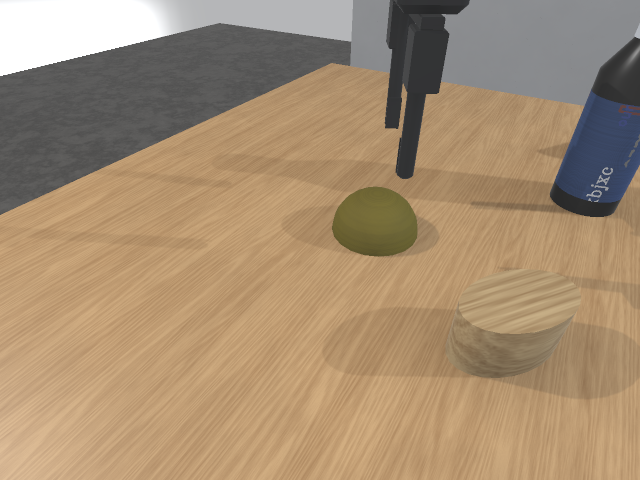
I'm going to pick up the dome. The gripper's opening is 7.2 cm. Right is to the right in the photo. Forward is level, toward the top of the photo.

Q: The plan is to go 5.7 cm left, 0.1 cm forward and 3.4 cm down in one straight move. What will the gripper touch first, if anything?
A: Nothing
